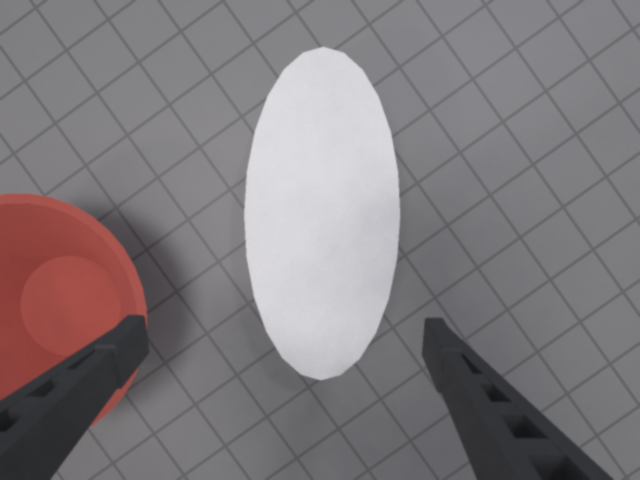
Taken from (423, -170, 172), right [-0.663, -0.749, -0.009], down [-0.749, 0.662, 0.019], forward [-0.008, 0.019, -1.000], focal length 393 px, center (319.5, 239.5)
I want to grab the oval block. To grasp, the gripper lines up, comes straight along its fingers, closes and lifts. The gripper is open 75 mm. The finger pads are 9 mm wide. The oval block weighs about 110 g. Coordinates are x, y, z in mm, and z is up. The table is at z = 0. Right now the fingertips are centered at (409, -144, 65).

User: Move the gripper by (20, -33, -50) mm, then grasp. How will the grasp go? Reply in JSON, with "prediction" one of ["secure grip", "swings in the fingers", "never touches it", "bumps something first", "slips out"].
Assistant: {"prediction": "secure grip"}

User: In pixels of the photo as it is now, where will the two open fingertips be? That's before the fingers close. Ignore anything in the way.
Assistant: (232, 210) and (420, 212)
